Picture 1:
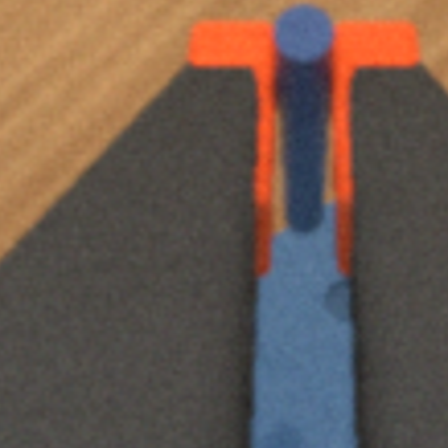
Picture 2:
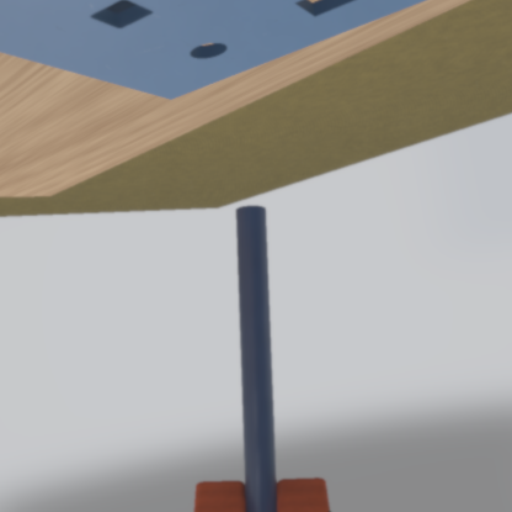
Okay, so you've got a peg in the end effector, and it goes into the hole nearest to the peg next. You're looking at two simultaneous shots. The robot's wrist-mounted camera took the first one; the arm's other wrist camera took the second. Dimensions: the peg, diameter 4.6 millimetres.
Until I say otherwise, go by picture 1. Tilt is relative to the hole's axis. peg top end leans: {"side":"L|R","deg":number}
{"side":"R","deg":5}
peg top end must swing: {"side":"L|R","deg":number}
{"side":"L","deg":5}
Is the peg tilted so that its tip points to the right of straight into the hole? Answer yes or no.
no
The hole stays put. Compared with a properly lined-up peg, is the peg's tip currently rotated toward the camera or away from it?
The tip is rotated 10° away from the camera.
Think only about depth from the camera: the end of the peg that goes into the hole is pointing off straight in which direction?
Away from the camera
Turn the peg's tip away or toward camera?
toward
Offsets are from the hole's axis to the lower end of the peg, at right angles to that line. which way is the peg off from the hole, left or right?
left
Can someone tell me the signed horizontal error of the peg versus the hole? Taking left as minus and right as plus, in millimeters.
-1.3 mm
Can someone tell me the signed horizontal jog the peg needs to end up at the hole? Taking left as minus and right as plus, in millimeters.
+1.3 mm
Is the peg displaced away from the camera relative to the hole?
Yes
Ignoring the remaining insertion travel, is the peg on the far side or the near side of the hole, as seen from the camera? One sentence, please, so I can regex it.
It is on the far side.
